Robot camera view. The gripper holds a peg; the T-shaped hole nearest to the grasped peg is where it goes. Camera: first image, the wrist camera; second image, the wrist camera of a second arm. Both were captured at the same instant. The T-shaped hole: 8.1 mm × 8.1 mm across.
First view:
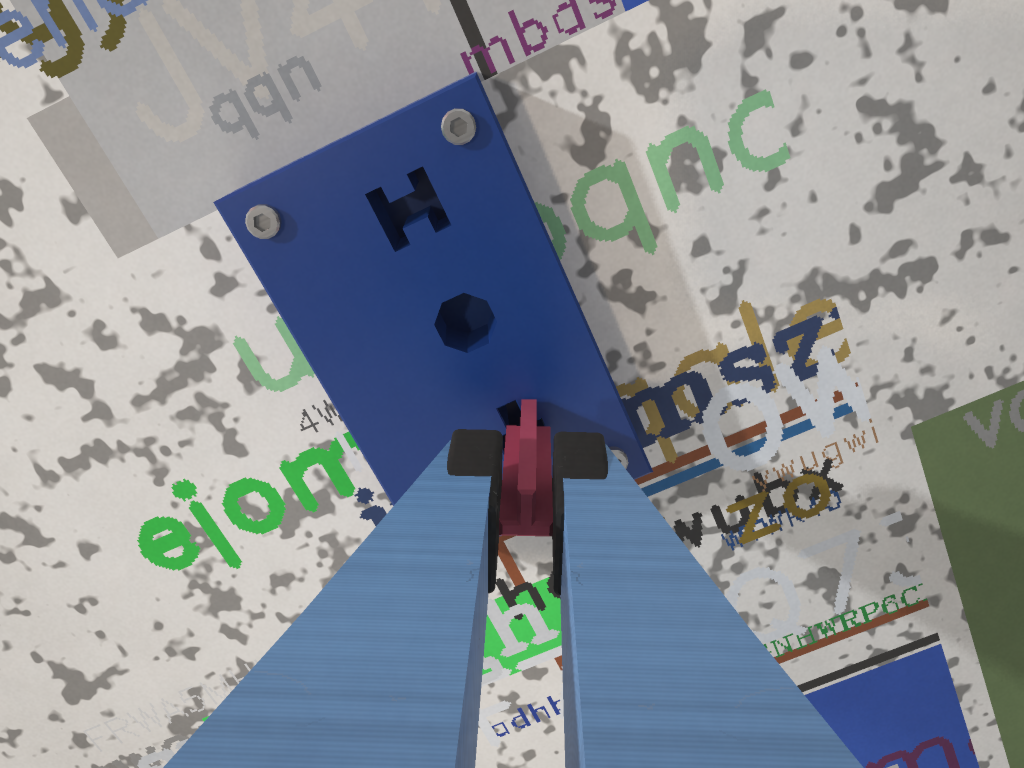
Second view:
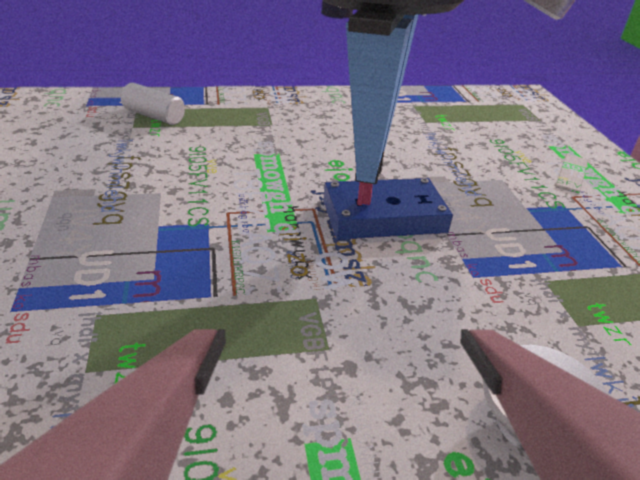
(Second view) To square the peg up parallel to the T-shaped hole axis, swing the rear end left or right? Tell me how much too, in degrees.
Right, 2 degrees

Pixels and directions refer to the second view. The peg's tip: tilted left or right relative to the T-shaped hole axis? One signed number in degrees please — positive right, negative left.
2
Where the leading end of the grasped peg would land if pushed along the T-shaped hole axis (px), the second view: (364, 204)
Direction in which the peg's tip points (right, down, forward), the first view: [0.03, -0.40, 0.92]
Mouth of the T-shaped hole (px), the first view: (516, 425)
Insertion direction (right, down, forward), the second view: [-0.07, 0.80, 0.60]
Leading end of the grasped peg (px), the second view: (364, 203)
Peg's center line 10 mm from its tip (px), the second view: (365, 188)

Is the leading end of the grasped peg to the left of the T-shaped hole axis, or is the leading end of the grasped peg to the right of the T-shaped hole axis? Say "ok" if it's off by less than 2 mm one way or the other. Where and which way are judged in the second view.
ok

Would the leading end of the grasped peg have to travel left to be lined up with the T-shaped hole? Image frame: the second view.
Yes
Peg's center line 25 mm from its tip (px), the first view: (526, 497)

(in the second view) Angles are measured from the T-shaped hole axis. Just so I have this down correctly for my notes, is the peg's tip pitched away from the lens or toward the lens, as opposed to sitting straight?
Toward

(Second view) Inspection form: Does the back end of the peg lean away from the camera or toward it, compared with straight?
The back end leans 5° away from the camera.
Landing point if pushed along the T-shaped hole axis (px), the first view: (528, 416)
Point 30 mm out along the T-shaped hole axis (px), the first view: (529, 518)
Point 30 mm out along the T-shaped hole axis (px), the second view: (368, 158)

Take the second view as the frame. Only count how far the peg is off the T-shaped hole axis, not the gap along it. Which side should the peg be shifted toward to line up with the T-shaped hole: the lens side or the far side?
the far side
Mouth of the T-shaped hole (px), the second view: (362, 202)
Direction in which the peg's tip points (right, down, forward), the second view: [-0.05, 0.84, 0.53]

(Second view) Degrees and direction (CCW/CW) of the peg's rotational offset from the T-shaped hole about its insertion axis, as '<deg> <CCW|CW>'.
25 CW

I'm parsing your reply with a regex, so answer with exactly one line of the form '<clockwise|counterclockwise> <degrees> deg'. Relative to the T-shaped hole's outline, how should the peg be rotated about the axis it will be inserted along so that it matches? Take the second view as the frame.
counterclockwise 25 deg
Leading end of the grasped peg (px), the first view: (528, 418)

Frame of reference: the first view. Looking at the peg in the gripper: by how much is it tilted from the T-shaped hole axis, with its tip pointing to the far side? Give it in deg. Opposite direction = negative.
-1

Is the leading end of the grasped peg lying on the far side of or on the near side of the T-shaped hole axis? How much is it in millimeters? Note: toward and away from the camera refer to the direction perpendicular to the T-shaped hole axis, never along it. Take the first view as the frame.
Near side, 1.2 mm
